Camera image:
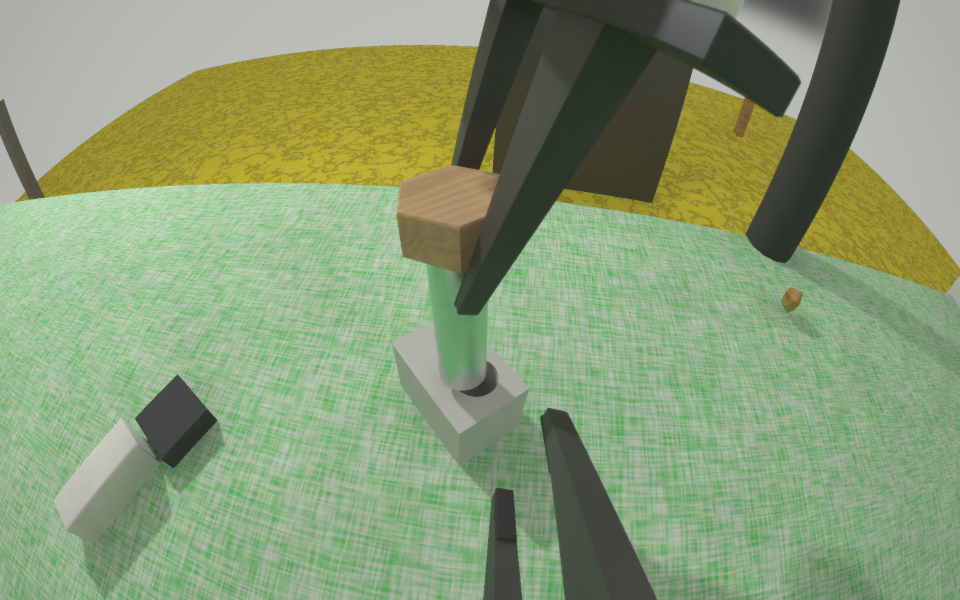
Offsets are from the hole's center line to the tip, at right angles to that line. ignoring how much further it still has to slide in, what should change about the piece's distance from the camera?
make it farther

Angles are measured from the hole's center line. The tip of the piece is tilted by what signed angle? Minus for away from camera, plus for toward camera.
+2.3°

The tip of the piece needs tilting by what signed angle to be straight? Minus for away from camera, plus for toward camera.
-2.3°

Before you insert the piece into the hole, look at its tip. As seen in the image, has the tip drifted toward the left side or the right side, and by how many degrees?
The right side, 2.5 degrees

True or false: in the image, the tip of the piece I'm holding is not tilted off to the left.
True

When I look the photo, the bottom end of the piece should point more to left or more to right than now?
left

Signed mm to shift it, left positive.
-5.3 mm

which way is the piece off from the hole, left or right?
left
